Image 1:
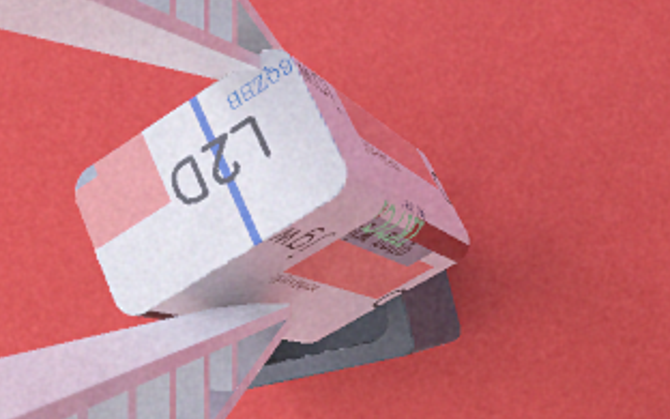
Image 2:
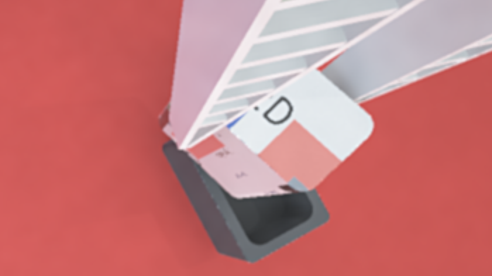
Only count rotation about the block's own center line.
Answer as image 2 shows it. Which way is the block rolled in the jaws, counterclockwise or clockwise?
Counterclockwise

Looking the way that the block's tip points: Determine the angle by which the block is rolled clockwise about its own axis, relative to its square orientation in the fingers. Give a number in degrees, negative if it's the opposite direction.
-31

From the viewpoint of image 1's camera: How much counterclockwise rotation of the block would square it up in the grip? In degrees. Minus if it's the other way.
-31

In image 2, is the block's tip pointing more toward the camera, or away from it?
Away
